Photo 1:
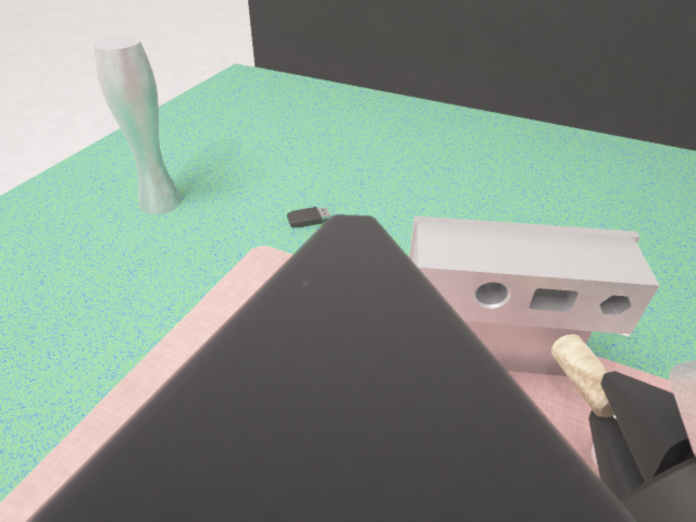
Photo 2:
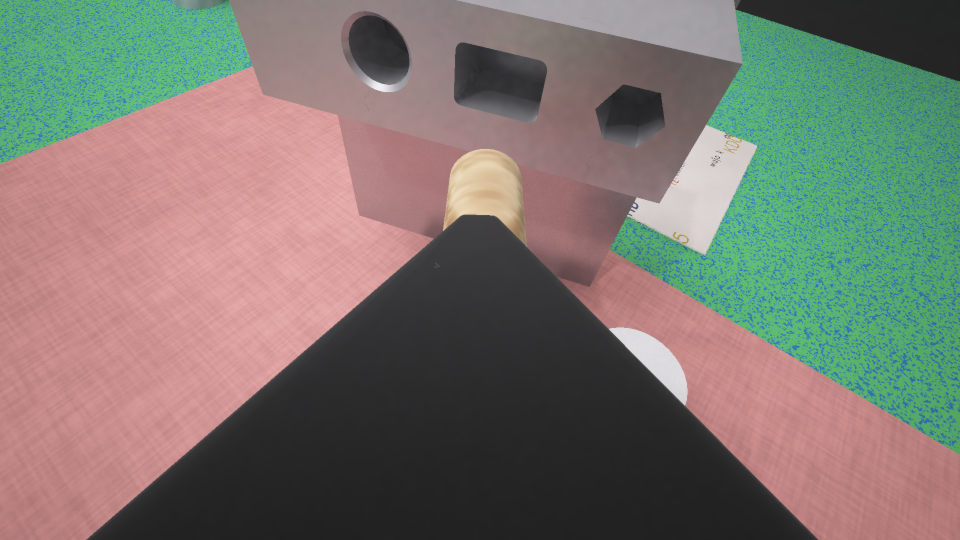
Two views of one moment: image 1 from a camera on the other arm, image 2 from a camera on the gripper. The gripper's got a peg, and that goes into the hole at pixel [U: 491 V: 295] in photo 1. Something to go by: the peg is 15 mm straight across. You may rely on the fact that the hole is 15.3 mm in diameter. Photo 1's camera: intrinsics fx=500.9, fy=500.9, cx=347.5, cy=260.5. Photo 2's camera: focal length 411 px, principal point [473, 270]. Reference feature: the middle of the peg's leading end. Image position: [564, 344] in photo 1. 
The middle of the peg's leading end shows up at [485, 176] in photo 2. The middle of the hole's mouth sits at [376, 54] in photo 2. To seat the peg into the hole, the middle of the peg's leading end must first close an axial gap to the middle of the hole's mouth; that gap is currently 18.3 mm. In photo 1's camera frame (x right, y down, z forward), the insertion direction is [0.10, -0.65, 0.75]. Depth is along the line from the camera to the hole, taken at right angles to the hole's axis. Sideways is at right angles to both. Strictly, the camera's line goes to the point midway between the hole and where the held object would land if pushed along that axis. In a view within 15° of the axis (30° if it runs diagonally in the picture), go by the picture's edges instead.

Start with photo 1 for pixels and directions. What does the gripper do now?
Tilt the peg's rear end 18° left, pivoting on its tip. Shift the peg 26.9 mm left and 22.0 mm closer to the camera. Then slide it straight in.
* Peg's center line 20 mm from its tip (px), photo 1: [589, 375]
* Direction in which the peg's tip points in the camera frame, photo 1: [-0.19, -0.56, 0.81]
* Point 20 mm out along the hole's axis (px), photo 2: [330, 98]
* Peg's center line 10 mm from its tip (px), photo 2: [484, 205]
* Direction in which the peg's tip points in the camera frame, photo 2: [0.03, -0.73, 0.68]
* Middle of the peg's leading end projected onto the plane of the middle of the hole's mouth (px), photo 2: [508, 129]
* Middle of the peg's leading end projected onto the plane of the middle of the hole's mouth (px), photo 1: [555, 315]

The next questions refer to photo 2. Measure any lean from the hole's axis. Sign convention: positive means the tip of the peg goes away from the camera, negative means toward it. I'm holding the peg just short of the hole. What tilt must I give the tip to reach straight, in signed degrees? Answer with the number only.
-14
